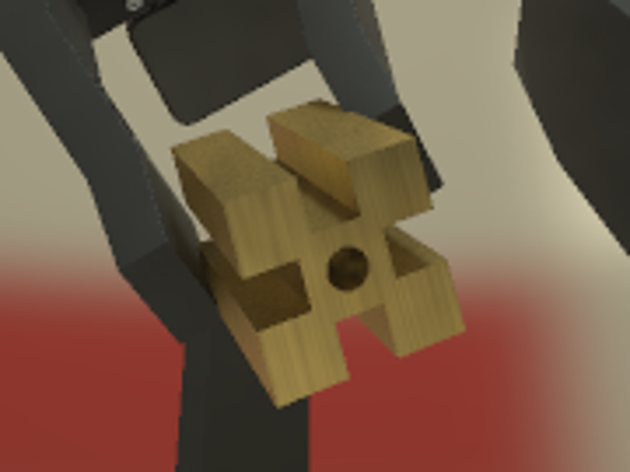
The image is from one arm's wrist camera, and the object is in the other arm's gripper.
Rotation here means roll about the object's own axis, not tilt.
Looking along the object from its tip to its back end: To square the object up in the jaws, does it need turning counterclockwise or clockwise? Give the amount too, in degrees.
Counterclockwise, 15°
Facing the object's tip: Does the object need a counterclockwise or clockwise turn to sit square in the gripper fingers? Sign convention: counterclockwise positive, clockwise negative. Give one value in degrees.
+15
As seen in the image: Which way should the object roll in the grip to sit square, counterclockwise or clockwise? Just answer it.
Counterclockwise
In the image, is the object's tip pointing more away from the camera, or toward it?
Toward
